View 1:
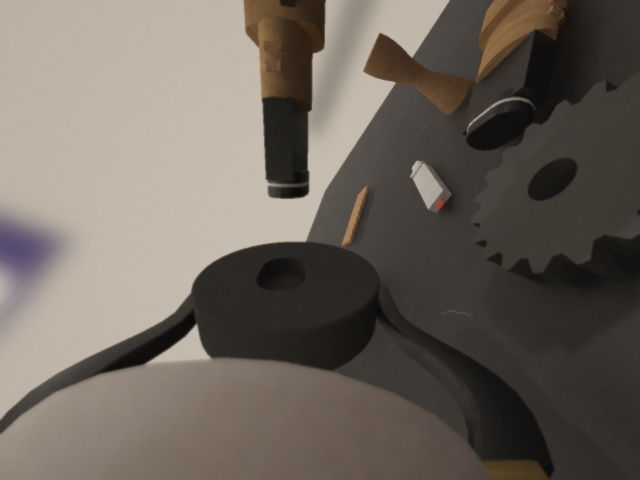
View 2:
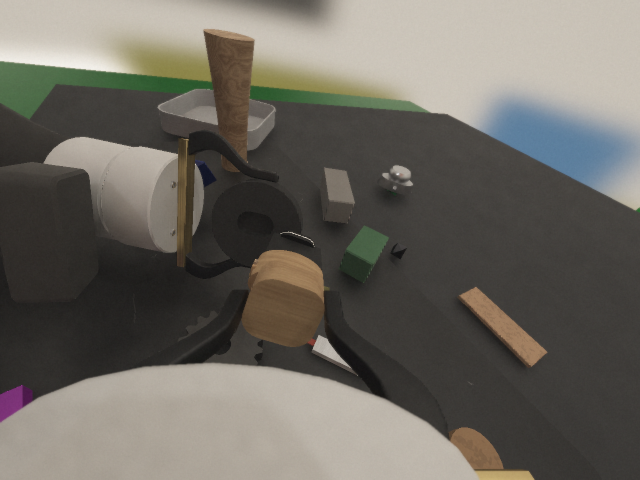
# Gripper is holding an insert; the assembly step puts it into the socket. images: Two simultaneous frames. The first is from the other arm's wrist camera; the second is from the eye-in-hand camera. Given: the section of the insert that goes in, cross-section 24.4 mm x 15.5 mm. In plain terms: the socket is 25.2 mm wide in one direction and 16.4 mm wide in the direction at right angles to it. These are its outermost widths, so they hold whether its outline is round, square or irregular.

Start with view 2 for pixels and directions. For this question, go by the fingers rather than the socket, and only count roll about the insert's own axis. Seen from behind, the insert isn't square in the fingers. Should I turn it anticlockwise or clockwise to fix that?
anticlockwise
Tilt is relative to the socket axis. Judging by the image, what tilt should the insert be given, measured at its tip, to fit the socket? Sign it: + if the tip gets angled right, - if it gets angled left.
2.3°
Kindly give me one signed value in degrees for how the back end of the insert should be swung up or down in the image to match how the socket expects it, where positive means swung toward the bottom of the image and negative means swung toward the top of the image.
-1.5°
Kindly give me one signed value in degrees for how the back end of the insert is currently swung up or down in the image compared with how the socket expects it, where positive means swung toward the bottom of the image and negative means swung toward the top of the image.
+1.5°
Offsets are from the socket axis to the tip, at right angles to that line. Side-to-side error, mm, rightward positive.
29.9 mm
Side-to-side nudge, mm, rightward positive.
-29.9 mm
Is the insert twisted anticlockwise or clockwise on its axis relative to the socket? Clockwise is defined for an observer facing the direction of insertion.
clockwise
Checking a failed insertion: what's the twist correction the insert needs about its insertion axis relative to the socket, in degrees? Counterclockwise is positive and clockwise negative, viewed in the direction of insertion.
9.7°
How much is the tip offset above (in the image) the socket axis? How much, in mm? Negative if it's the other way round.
-6.3
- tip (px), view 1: [289, 195]
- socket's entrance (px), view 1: [282, 272]
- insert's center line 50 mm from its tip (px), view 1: [287, 58]
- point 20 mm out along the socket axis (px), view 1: [279, 216]
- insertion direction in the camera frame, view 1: [0.00, 0.93, 0.36]
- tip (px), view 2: [295, 243]
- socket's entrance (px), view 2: [255, 224]
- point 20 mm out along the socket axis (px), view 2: [247, 232]
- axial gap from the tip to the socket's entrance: 21.6 mm
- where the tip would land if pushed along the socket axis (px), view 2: [298, 233]
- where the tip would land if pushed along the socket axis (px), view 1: [291, 241]
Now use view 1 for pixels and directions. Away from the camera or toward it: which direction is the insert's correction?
Toward the camera.
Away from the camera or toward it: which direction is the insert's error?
Away from the camera.
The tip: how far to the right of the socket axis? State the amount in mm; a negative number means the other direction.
4.0
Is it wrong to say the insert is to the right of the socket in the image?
No
